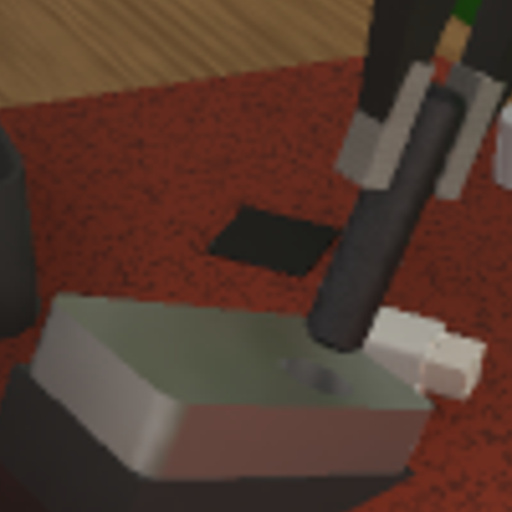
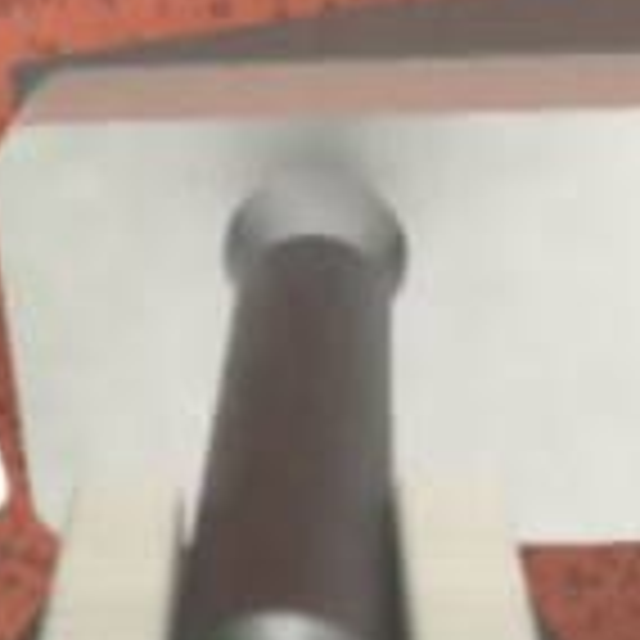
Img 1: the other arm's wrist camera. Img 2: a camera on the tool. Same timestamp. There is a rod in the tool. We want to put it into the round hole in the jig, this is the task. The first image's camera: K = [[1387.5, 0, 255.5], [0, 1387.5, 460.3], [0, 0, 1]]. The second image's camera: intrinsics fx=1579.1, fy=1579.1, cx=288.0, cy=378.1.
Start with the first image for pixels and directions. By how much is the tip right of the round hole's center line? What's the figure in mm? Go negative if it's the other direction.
-0.2
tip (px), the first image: (330, 342)
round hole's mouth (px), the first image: (316, 376)
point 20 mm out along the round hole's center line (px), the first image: (349, 300)
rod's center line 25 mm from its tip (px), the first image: (372, 244)
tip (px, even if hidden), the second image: (313, 297)
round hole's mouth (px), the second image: (315, 257)
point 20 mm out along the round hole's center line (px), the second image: (307, 349)
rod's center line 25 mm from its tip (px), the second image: (302, 429)
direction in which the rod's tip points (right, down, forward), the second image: [0.05, -0.47, 0.88]
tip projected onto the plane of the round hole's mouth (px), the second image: (316, 259)
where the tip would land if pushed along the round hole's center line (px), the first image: (315, 376)
